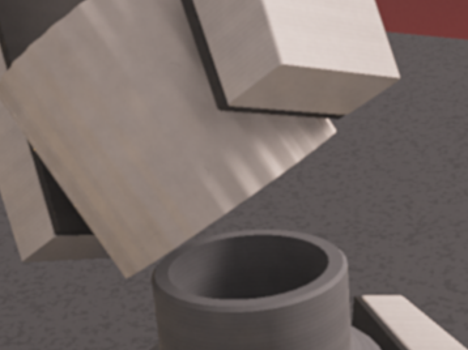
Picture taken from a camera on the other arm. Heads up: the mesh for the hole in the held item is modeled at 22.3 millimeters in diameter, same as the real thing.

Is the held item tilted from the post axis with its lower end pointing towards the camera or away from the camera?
Towards

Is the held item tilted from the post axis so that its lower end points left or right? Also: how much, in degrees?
Right, 30°

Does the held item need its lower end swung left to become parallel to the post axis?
Yes

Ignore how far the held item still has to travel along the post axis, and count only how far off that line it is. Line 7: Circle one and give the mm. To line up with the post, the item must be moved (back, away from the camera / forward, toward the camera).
Back, away from the camera, 1.8 mm

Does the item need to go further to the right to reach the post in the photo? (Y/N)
Y
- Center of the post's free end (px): (247, 265)
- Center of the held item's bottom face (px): (229, 204)
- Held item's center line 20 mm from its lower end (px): (119, 47)
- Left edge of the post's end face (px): (154, 273)
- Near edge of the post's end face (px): (252, 305)
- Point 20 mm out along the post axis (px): (232, 86)
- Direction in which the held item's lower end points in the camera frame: [0.58, 0.81, 0.06]
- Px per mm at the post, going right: 9.2
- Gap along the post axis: 7.9 mm
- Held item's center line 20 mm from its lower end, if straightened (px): (211, 13)
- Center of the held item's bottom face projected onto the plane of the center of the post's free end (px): (235, 273)
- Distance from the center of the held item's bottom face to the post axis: 2.3 mm
